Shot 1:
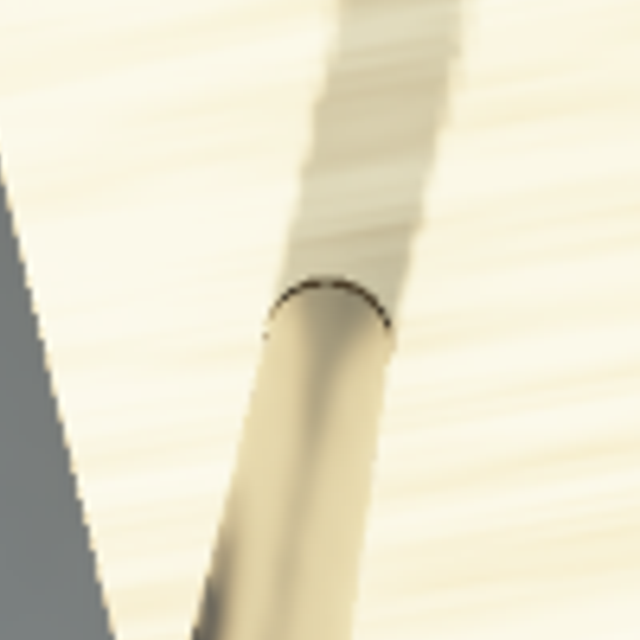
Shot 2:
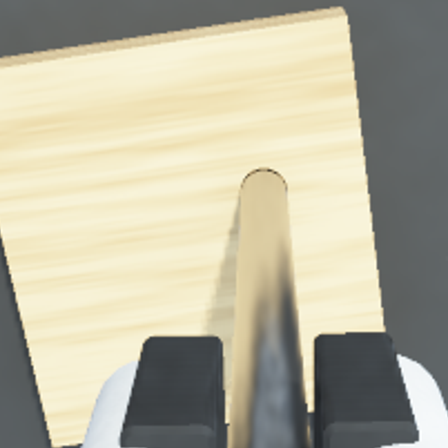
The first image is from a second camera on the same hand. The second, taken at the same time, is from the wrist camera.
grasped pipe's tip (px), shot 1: [327, 347]
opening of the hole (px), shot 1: [328, 340]
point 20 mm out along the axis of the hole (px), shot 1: [309, 446]
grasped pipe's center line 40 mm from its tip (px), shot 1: [283, 580]
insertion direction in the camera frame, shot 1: [-0.01, -0.46, 0.89]
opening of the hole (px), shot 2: [263, 191]
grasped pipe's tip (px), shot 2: [263, 193]
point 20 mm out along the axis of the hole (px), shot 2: [264, 223]
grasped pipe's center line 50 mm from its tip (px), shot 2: [266, 287]
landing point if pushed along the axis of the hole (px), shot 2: [263, 191]
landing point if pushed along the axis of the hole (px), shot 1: [328, 340]
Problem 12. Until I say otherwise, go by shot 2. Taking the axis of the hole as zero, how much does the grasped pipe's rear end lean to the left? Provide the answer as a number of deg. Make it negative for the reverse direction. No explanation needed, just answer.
0
